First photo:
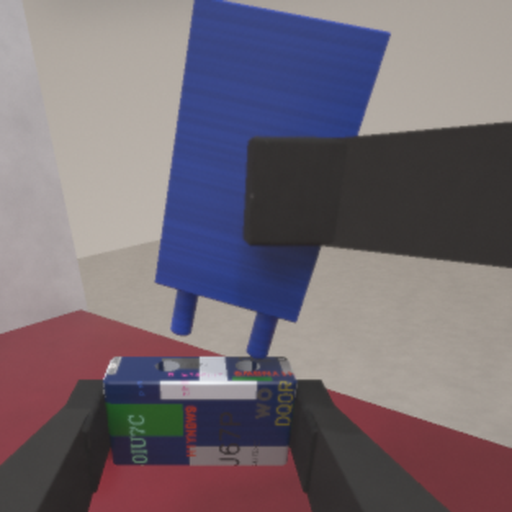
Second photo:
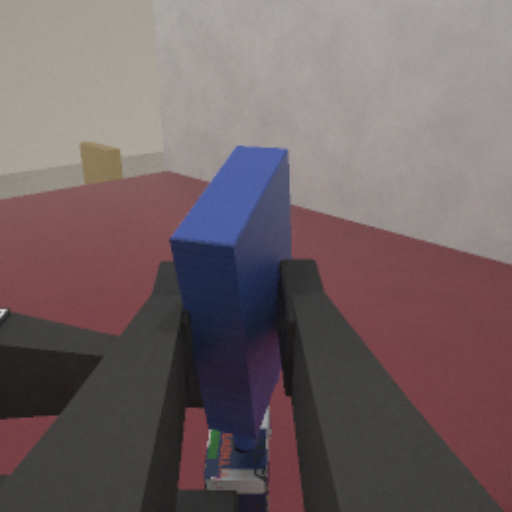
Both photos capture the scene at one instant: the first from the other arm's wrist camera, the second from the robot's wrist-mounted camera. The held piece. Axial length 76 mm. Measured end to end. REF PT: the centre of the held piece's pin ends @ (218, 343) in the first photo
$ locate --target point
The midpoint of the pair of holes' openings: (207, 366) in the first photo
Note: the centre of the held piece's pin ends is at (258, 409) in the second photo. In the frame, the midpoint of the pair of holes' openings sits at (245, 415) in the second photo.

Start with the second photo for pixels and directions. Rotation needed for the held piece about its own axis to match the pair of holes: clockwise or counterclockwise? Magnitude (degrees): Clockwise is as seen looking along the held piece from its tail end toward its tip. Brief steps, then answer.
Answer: Across its tip, its midline runs from (248, 407) to (268, 411)
Matched to the pair of holes, that would run from (247, 409) to (268, 409)
So it's rolled about 16° clockwise
So: 16 degrees counterclockwise

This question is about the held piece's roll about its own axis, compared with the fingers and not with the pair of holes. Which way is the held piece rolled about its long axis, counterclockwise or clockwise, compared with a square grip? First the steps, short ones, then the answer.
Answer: Across its tip, its midline runs from (248, 407) to (268, 411)
Square in the fingers, that would run from (247, 409) to (268, 408)
So it's rolled about 19° clockwise
So: clockwise

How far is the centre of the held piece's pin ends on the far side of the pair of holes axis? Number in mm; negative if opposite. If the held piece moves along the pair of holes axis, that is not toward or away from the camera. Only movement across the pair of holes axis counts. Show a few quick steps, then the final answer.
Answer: The second photo: tip at (258, 409), pair of holes at (245, 415)
The first photo: tip at (218, 343), pair of holes at (207, 366)
Let g be the gap along the axis, d the offset away from the second photo's camera, and s the offset to the right in the second photo
s ≈ 4.1 mm
In the second photo it looks 1.6 mm out along the axis: 0.74 g + 0.67 d - 0.01 s = 1.6
In the first photo it looks 3.1 mm across the axis (right is positive): -1.0 d - 0.08 s = 3.1
Solving: g = 5.3 mm, d = -3.4 mm
So: -3.4

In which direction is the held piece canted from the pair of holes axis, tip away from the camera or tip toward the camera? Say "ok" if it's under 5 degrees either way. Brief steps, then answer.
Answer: If it were straight, the held piece would be seen about 49° from end-on
It's seen about 38° from end-on
Its tail end leans 49 - 38 = 11° toward the camera, so its tip points away from the camera
So: away
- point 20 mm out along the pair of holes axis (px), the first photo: (208, 300)
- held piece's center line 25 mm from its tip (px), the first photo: (237, 260)
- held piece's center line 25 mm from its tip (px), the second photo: (252, 352)
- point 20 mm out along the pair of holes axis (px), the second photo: (242, 363)
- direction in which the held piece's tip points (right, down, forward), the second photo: [0.10, 0.76, 0.64]
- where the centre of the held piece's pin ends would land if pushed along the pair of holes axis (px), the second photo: (258, 422)
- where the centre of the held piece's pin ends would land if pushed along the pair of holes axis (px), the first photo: (217, 359)

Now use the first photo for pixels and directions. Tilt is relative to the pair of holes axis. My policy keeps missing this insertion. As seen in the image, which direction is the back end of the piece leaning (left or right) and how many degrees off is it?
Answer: Right, 11 degrees

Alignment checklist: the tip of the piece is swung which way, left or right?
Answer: left
